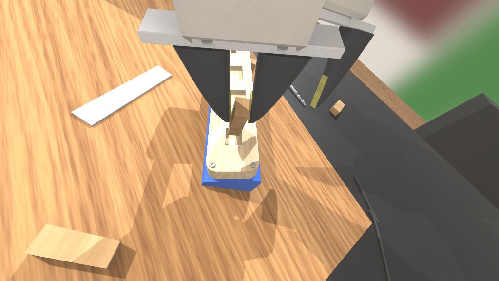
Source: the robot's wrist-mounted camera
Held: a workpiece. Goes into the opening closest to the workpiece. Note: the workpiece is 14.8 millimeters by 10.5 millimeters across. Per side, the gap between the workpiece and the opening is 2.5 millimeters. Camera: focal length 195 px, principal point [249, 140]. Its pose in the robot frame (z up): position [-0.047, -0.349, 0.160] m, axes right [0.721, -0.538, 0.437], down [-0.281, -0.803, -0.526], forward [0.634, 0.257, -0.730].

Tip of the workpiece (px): [234, 127]
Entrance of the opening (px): [233, 136]
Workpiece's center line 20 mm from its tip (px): [237, 118]
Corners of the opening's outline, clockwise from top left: [225, 127], [241, 127], [242, 145], [225, 145]
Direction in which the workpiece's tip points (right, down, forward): [-0.22, 0.33, 0.92]
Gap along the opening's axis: 6.0 mm
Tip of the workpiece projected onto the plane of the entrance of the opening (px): [233, 131]
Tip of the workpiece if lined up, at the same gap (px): [233, 132]
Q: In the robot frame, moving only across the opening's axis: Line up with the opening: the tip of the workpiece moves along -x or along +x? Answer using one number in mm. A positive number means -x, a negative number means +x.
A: 3.0
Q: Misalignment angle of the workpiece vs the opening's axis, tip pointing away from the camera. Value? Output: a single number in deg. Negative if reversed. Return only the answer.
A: 15
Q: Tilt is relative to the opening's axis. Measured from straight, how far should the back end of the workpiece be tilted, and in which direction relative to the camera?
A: 15°, away from the camera
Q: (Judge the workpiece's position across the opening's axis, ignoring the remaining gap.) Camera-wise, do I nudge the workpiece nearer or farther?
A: nearer
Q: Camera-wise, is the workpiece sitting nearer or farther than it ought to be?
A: farther
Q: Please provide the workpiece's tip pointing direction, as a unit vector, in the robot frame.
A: [0.33, 0.09, -0.94]
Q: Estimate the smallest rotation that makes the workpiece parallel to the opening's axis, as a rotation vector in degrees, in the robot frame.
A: [-16, 1, -5]
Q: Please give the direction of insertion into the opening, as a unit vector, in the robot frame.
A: [0.30, -0.20, -0.93]
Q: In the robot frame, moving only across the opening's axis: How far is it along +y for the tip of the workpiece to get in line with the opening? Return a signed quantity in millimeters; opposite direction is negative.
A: -4.2
